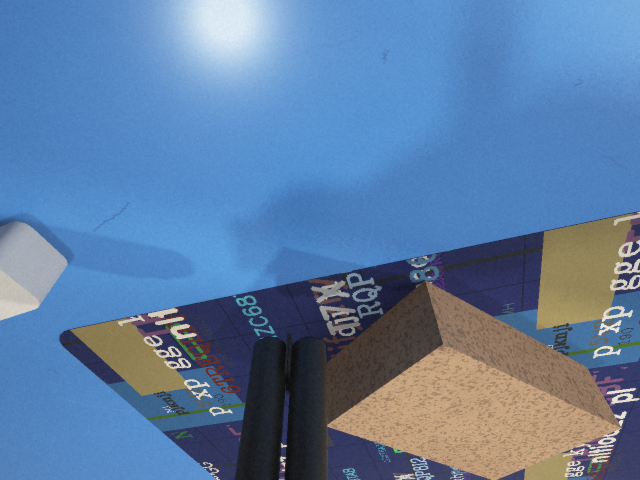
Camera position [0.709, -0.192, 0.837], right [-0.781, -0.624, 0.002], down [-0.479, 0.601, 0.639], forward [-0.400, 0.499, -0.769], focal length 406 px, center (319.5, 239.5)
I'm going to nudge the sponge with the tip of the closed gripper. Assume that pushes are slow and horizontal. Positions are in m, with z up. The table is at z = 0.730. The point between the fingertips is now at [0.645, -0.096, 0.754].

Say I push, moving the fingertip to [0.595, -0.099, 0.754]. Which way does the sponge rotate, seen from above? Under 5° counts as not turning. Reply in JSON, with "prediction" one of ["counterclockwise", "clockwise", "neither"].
{"prediction": "neither"}

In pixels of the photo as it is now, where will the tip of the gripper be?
[401, 389]

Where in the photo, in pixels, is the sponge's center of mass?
[464, 394]

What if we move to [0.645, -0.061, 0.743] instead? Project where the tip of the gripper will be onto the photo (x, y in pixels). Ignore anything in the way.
[240, 363]

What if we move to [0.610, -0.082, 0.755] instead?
[341, 396]

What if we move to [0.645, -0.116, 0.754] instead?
[329, 314]

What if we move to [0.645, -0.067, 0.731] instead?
[253, 330]
